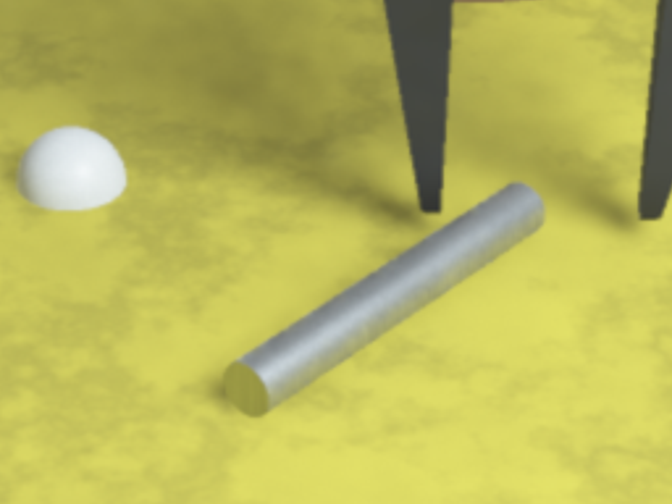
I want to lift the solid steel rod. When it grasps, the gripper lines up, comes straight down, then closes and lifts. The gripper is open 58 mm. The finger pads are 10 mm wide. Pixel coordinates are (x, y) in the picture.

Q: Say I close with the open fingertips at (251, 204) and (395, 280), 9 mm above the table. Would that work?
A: No.
